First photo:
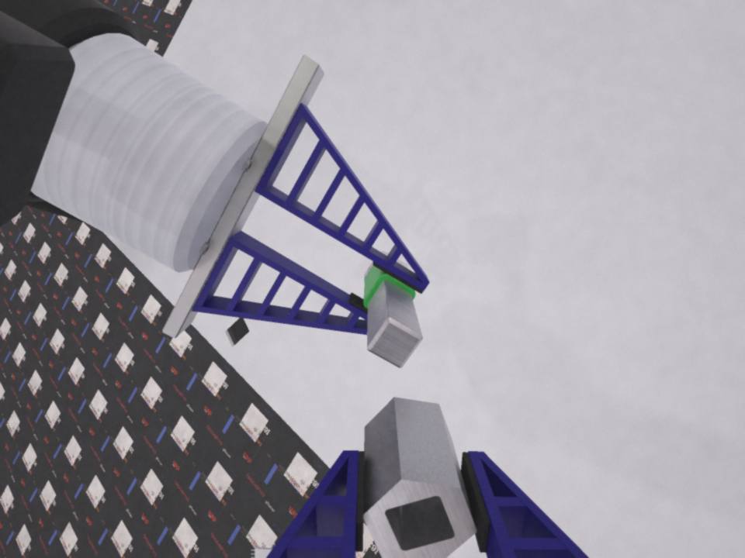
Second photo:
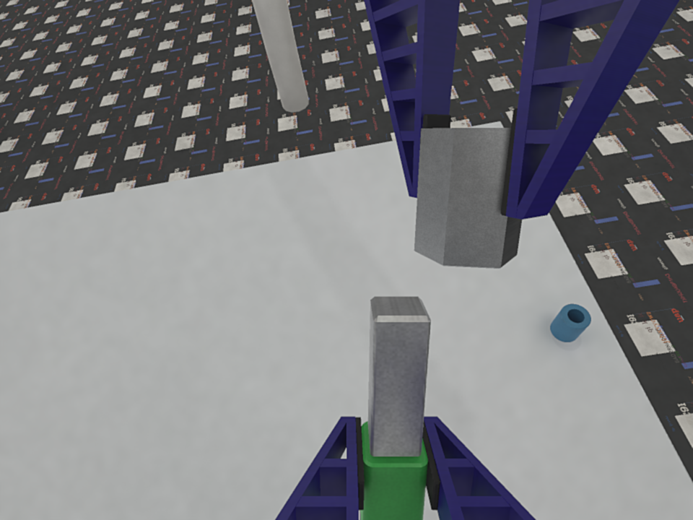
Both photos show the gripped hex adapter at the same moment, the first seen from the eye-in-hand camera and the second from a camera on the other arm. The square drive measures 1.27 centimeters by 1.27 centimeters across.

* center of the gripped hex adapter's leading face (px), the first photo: [408, 432]
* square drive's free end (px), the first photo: [395, 344]
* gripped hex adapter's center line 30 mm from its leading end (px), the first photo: [419, 517]
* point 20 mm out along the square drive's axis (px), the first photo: [399, 380]
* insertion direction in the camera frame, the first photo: [0.00, -0.30, 0.95]
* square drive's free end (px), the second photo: [399, 305]
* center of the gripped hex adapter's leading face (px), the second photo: [464, 253]
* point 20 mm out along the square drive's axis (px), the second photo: [403, 220]
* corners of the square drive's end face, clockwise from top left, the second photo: [374, 296], [418, 296], [426, 315], [377, 315]
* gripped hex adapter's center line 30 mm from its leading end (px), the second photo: [476, 135]
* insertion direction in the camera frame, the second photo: [0.00, 0.95, 0.31]
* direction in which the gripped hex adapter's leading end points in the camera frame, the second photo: [0.00, 0.95, 0.31]
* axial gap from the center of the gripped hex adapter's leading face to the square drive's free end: 7 mm
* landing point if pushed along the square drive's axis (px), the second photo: [462, 279]
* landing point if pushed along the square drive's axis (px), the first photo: [406, 417]
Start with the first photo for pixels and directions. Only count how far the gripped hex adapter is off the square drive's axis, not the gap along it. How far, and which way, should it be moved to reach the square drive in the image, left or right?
1 mm left
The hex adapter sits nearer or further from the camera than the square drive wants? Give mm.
Further, 26 mm.
